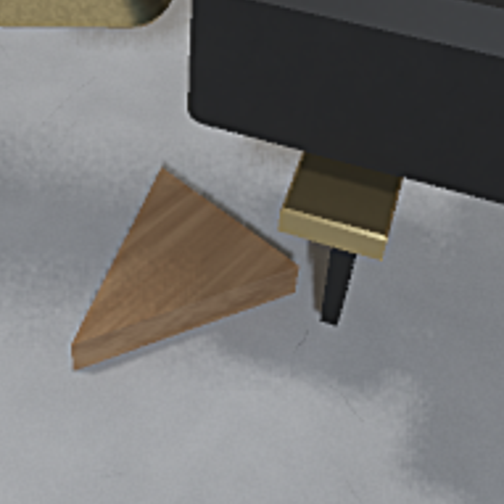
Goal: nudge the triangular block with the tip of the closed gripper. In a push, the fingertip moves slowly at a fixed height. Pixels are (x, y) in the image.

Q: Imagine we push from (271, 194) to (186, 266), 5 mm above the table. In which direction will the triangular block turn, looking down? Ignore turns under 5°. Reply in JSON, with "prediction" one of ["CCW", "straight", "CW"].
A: {"prediction": "straight"}
